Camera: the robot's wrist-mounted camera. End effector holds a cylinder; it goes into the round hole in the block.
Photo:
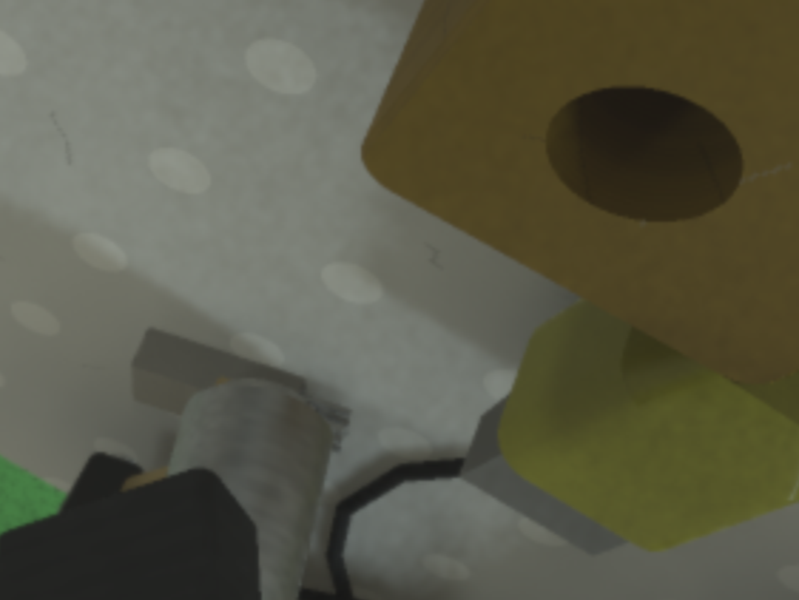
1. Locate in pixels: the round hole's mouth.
[641, 157]
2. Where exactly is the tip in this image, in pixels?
[263, 408]
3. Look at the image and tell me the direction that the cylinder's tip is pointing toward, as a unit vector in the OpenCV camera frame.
[0.25, -0.88, 0.40]
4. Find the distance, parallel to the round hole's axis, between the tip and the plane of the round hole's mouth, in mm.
18.1 mm
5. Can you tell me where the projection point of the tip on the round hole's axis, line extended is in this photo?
[572, 354]
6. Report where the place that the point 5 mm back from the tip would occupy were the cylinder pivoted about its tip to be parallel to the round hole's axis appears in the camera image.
[242, 456]
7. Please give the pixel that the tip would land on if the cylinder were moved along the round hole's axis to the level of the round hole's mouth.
[334, 242]
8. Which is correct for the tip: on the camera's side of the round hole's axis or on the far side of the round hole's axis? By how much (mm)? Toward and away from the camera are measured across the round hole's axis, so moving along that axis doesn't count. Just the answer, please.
23.5 mm to the far side
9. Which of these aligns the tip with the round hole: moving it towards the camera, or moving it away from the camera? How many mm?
23.5 mm towards
